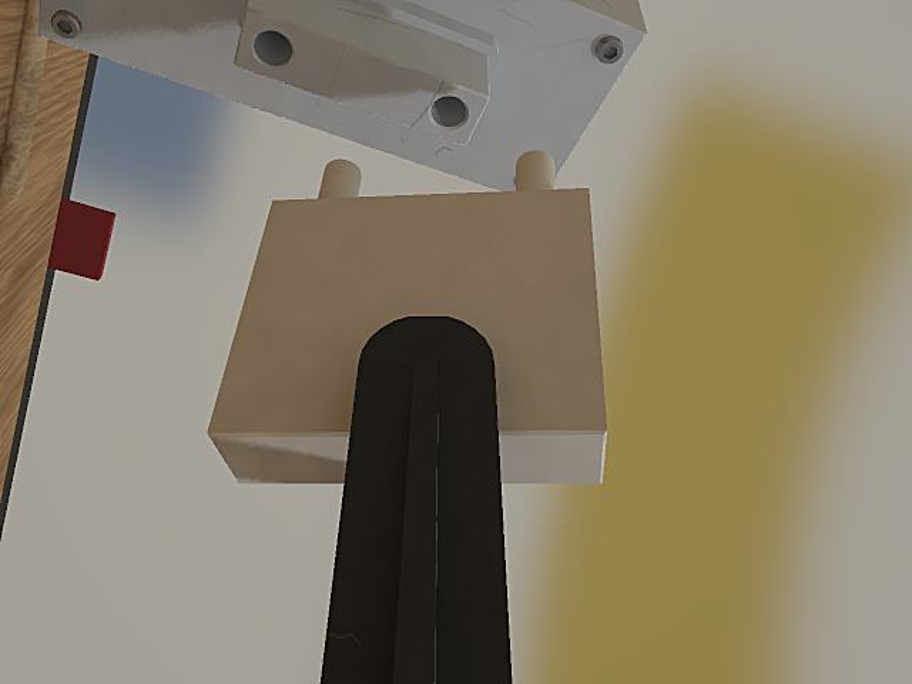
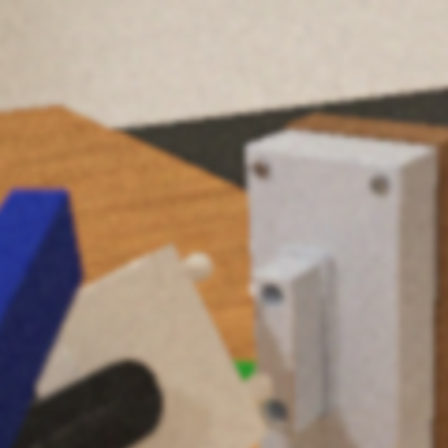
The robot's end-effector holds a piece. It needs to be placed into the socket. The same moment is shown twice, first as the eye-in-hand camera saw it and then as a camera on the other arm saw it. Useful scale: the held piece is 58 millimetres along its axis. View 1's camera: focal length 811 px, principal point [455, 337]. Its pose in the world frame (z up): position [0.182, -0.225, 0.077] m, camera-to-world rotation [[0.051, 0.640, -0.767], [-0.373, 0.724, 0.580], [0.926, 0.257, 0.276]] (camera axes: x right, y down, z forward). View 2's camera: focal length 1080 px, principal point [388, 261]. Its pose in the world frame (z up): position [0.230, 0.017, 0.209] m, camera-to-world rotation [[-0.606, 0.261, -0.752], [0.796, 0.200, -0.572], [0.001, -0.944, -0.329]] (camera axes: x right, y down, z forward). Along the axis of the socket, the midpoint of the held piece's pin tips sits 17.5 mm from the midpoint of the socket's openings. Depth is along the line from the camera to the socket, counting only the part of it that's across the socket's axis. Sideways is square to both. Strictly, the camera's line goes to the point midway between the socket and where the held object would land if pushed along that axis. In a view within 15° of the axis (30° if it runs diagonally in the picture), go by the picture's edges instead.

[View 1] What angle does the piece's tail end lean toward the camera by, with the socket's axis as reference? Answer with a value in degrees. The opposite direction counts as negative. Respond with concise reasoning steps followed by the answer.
If it were straight, the piece would be seen about 37° from end-on
It's seen about 40° from end-on
Its tail end leans 40 - 37 = 3° away from the camera, so its leading end points toward the camera
So: -3
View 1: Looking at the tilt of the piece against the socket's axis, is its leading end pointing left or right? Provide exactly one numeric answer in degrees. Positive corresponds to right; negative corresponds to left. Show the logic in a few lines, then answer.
Leading end at [438, 167]
30 mm back along its center line: [425, 298]
If it were straight, that would be at [432, 292]
The difference has a component of 6.2 px left
At about 6.7 px/mm, that's 6.2 / 6.7 = 0.9 mm
Its tail end leans asin(0.9 / 30) = 2° that way, so its leading end points right
So: 2
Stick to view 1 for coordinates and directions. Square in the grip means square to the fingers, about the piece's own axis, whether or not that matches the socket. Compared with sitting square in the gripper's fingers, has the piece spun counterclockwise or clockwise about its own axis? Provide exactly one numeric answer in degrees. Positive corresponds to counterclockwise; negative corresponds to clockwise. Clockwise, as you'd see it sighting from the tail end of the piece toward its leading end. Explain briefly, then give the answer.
Across its leading end, its midline runs from [326, 172] to [553, 162]
Square in the fingers, that would run from [324, 163] to [553, 171]
So it's rolled about 5° counterclockwise
So: 5
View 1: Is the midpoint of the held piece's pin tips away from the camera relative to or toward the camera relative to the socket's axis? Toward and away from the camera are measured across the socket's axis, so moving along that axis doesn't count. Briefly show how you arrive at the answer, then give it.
View 1: leading end at [438, 167], socket at [363, 82]
View 2: leading end at [232, 325], socket at [274, 355]
Let g be the gap along the axis, d the offset away from view 1's camera, and s the offset to the right in view 1
s ≈ 14.6 mm
In view 1 it looks 11.3 mm out along the axis: 0.54 g + 0.84 d - 0.07 s = 11.3
In view 2 it looks 4.4 mm out along the axis: 0.65 g - 0.69 d - 0.31 s = 4.4
Solving: g = 17.4 mm, d = 3.5 mm
So: away
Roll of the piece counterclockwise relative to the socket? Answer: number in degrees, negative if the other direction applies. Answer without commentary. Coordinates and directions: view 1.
28
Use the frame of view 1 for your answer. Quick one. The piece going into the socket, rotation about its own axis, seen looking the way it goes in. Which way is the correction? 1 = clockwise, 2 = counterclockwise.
1
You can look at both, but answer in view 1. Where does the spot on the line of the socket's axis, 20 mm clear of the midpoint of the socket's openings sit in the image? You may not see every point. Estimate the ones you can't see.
[352, 149]
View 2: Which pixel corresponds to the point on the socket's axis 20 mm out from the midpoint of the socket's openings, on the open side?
[230, 384]
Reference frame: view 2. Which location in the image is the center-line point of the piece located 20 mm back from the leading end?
[187, 357]
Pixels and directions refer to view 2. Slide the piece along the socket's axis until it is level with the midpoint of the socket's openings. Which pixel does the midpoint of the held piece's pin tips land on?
[271, 302]
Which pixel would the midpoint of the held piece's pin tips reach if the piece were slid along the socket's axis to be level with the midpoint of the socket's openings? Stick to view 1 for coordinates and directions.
[440, 109]
